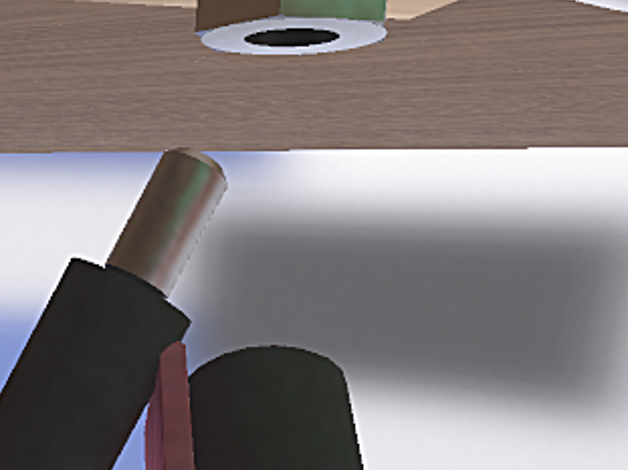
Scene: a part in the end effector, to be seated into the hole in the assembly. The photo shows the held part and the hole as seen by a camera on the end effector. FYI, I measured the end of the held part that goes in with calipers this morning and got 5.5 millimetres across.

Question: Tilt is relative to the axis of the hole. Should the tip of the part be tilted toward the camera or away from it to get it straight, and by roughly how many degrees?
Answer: Toward the camera, 18.0°
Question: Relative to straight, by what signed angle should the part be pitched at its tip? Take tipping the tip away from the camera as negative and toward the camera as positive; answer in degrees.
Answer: +18.0°
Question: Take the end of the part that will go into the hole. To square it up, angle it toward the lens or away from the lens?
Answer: Toward the lens
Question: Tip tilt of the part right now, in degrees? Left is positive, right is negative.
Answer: -24.1°
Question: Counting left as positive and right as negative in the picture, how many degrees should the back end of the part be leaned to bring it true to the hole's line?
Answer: -24.1°
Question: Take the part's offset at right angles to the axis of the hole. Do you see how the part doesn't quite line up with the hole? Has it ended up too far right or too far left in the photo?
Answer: It's ended up too far left.
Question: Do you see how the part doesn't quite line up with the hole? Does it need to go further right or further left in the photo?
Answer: It needs to go further right.
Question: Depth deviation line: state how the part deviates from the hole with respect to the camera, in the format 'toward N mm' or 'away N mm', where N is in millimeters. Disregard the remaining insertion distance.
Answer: away 3 mm
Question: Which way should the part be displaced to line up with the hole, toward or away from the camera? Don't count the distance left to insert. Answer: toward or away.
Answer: toward
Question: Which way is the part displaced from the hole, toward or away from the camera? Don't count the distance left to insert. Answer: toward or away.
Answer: away
